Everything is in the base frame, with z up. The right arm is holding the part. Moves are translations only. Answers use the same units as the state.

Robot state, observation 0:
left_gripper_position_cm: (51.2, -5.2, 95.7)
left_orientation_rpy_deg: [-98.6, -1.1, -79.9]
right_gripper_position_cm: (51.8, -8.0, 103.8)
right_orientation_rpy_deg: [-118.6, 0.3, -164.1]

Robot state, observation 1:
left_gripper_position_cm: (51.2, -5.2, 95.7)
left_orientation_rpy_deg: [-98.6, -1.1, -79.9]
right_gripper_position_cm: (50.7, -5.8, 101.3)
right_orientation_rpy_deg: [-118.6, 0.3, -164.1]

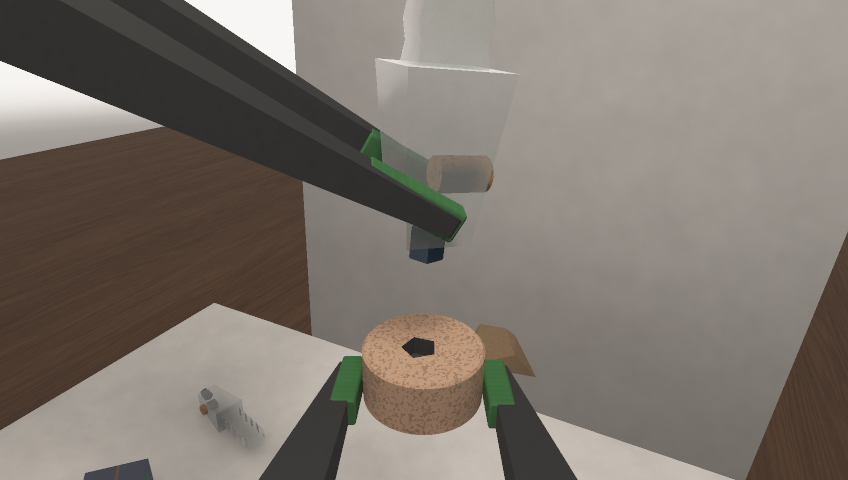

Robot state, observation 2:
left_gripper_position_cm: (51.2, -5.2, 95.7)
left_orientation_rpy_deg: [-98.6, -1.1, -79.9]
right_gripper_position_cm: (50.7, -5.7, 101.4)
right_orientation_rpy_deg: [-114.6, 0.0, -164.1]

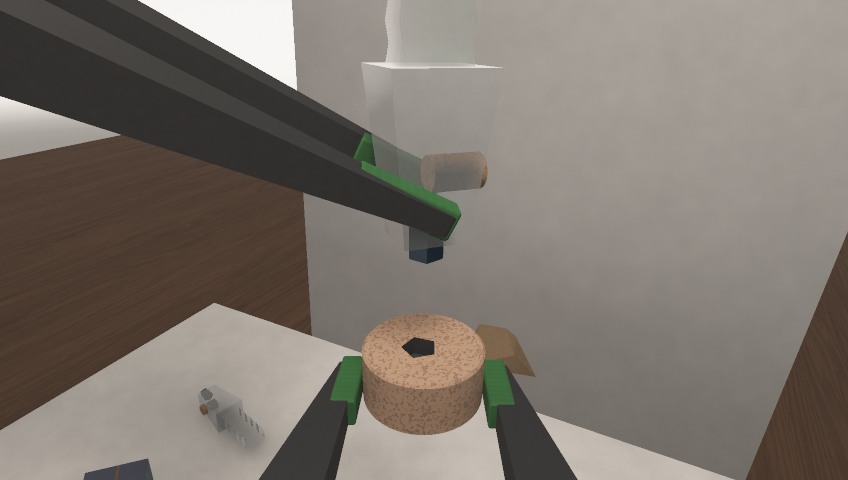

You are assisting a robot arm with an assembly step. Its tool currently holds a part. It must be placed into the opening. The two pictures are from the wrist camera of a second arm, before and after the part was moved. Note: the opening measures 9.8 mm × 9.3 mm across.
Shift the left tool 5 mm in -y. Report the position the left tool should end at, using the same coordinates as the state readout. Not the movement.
(51.2, -5.7, 95.7)
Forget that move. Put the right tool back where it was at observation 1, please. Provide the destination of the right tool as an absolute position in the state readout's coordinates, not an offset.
(50.7, -5.8, 101.3)
